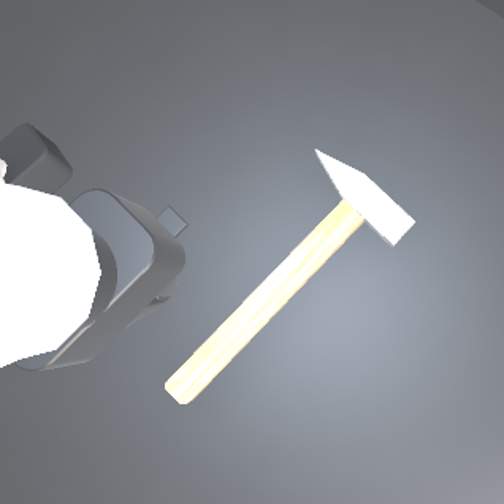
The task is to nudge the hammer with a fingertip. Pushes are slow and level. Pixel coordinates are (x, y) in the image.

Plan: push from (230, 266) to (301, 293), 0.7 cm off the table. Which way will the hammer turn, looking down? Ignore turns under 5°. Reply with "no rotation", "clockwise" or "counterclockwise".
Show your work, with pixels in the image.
In the image, it goes mostly right.
The center of mass is at (356, 213).
The push's line passes below the center of mass.
Pushing right, below the center of mass, turns it counterclockwise.
Answer: counterclockwise
